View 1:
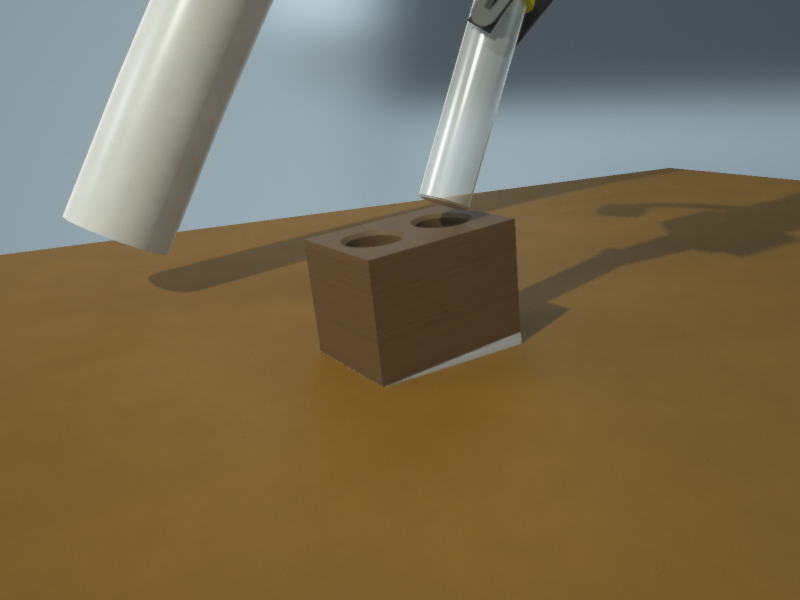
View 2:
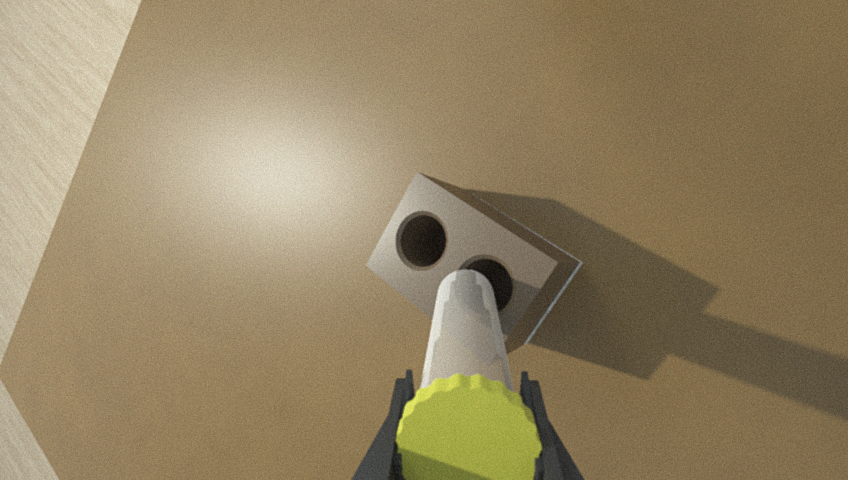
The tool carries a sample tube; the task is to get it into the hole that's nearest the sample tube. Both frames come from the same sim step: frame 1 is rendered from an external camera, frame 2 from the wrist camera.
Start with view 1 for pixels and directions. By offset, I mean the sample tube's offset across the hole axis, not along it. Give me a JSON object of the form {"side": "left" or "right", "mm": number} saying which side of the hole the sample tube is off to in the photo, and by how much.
{"side": "right", "mm": 2}

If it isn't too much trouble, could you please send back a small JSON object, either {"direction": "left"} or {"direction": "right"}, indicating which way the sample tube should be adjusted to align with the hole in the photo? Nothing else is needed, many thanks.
{"direction": "left"}

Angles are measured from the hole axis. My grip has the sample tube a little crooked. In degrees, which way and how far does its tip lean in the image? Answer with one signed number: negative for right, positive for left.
21°

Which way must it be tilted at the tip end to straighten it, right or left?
right

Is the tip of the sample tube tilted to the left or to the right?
The tip is tilted to the left.

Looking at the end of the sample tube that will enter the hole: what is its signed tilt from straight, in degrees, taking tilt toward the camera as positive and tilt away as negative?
18°

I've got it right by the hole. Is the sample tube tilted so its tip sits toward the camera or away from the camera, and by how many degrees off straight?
Tip toward the camera, 18°

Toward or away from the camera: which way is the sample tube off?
Toward the camera
